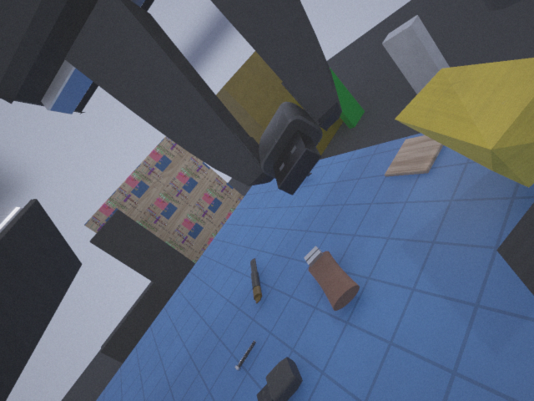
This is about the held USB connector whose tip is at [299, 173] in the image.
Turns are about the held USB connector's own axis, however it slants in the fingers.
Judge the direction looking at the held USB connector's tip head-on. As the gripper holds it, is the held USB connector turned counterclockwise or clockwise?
Counterclockwise
